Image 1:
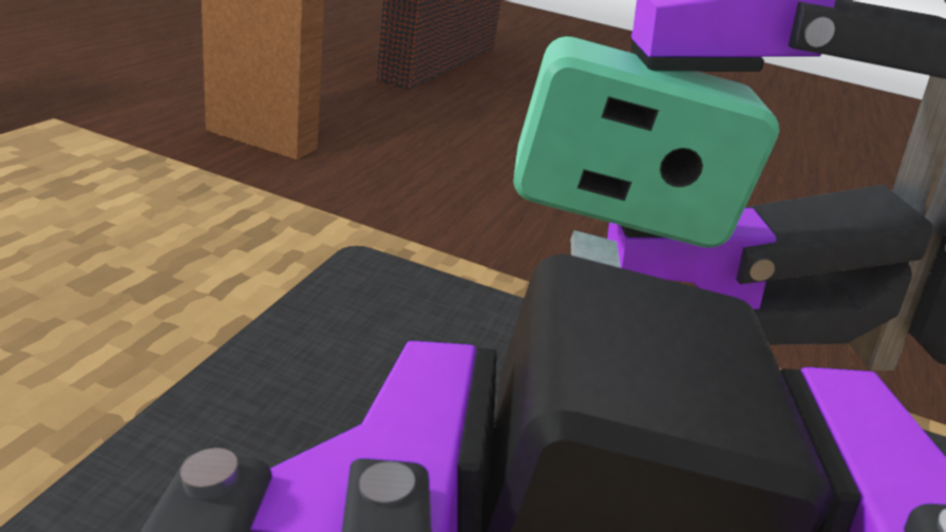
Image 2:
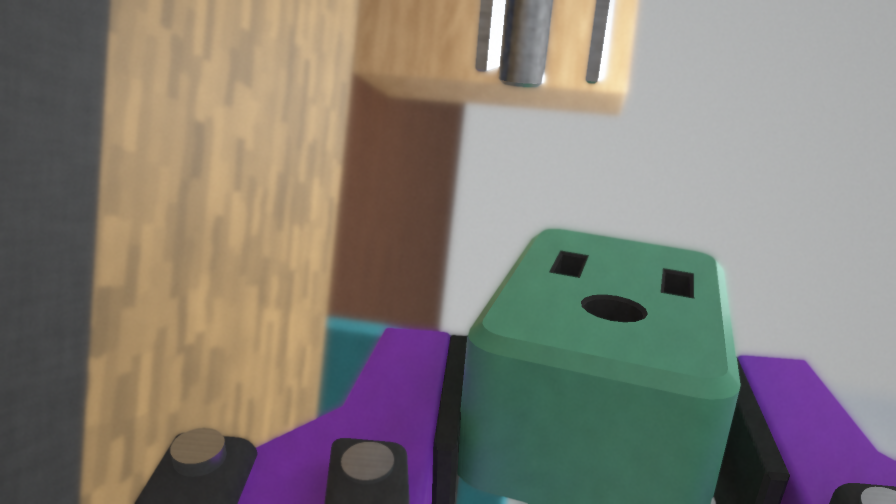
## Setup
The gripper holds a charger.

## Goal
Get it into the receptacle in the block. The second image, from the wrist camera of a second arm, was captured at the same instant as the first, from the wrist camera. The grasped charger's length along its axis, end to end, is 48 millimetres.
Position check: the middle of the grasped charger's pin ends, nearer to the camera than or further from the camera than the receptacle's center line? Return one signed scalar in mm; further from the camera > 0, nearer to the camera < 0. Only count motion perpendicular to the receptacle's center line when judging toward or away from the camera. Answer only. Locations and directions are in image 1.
10

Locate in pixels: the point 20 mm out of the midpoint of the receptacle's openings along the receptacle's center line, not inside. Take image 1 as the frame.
(661, 207)

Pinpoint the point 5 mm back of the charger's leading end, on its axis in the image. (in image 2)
(536, 33)

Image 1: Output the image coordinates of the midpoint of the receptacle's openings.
(646, 158)

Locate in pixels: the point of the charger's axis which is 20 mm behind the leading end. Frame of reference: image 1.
(624, 364)

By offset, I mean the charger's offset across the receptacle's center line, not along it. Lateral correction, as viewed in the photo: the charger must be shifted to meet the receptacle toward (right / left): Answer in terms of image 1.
Right

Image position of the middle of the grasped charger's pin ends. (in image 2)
(531, 80)

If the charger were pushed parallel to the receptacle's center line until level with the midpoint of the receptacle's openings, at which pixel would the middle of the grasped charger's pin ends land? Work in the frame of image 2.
(511, 260)

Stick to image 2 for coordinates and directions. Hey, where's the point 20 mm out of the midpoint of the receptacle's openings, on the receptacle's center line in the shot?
(649, 109)

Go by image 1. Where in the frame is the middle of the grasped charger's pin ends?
(614, 285)

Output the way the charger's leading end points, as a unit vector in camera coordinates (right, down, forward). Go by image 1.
[0.10, -0.47, 0.88]

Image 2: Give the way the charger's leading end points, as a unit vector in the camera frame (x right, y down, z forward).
[-0.07, 0.94, 0.34]

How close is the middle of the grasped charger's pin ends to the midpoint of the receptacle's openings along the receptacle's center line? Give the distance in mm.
21 mm

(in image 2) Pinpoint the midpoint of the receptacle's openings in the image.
(618, 288)

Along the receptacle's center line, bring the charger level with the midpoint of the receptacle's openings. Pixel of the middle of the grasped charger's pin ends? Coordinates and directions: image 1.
(605, 224)
